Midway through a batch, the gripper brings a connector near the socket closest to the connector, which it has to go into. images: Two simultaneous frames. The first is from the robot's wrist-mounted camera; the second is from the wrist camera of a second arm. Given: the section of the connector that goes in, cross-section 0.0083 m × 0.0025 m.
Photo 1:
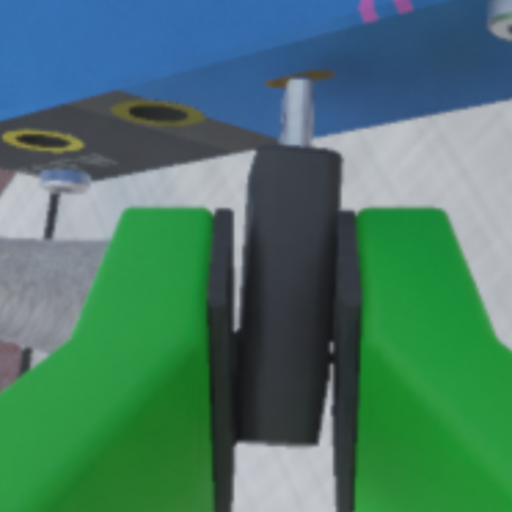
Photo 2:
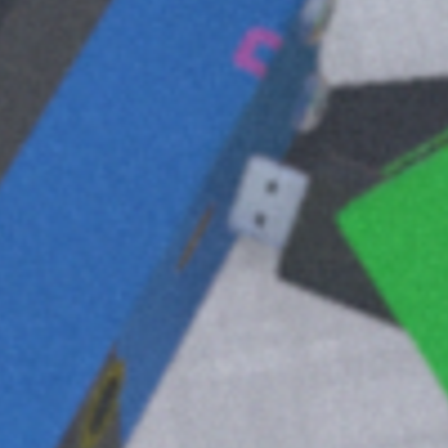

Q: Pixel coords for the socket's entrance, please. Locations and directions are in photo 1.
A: (299, 79)
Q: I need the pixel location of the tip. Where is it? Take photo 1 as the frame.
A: (299, 89)
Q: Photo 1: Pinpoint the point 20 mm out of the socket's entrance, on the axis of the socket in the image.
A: (288, 279)
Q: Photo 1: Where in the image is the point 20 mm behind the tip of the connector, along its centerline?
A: (285, 300)
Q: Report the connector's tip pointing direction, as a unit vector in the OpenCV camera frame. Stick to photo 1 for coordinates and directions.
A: [0.06, -1.00, 0.07]
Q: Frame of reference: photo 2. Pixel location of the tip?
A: (239, 191)
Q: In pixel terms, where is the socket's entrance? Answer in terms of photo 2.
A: (195, 238)
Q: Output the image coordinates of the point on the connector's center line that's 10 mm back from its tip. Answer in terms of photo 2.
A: (328, 226)
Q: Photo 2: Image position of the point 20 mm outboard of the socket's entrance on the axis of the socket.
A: (371, 309)
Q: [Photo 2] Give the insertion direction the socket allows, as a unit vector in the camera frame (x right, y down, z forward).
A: [-0.90, -0.37, 0.22]
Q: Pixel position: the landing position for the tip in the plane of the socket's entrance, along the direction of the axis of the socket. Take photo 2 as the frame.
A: (214, 181)
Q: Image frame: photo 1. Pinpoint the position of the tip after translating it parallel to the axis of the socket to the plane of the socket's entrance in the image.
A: (300, 58)
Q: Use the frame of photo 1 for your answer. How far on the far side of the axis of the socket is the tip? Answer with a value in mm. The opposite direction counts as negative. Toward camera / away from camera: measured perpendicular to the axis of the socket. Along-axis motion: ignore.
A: -6.5
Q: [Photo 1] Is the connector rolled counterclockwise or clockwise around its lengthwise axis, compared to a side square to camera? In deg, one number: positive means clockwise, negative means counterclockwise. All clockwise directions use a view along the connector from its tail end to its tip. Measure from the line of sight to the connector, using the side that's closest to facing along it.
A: 5
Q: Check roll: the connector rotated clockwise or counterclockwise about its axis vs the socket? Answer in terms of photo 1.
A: counterclockwise
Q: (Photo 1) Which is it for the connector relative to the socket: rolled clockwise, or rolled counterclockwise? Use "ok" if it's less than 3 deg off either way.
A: counterclockwise
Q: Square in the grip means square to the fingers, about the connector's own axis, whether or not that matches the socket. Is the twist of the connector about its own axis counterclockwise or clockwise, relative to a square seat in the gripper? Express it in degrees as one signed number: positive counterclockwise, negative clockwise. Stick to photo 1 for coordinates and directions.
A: -5
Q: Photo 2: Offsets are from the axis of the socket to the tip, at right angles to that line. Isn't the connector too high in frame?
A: Yes
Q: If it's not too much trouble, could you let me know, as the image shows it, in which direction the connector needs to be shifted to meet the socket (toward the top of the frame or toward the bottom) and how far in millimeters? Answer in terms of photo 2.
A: Toward the bottom of the frame, 6.3 mm
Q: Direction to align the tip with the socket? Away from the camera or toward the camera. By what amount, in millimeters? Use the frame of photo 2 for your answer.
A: 1.6 mm away
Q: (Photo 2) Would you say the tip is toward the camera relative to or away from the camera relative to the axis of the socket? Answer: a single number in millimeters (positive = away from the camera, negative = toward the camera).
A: -1.6
